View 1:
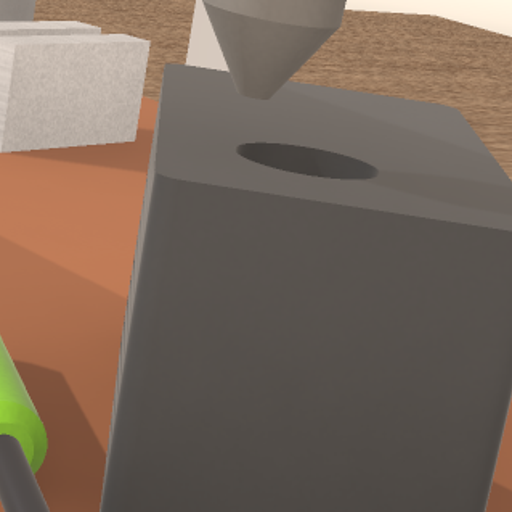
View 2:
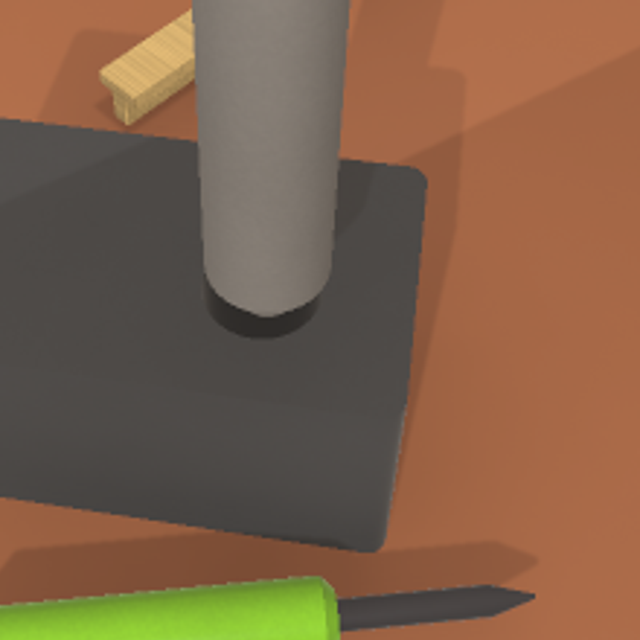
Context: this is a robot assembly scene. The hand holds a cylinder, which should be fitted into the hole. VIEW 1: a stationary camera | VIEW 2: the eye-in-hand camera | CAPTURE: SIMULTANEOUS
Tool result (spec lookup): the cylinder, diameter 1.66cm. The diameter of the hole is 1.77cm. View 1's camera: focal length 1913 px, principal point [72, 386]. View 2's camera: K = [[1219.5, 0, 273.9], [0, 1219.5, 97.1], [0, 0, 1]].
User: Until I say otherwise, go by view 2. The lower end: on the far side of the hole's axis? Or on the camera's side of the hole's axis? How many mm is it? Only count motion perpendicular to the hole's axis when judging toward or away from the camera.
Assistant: Camera's side, 8 mm
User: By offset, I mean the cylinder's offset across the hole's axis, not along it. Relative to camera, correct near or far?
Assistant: Far
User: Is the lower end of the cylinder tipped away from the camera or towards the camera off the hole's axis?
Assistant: Towards
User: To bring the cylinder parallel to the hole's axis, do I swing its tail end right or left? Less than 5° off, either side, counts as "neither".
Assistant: neither
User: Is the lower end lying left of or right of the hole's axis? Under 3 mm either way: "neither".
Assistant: neither
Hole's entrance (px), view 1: [307, 160]
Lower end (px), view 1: [253, 95]
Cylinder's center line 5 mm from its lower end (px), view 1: [262, 53]
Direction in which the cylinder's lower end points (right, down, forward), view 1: [-0.18, 0.93, 0.32]
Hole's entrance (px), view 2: [262, 286]
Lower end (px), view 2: [267, 305]
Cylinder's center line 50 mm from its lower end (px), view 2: [270, 30]
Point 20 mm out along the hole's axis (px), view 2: [261, 200]
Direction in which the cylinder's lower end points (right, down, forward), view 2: [-0.01, 0.71, 0.70]
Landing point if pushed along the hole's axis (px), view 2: [267, 334]
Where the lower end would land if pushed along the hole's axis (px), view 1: [243, 153]
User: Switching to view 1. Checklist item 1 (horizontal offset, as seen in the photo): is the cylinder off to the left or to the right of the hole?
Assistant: Left
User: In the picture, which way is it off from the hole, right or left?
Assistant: left
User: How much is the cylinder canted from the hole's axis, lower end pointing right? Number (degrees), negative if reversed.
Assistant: -2
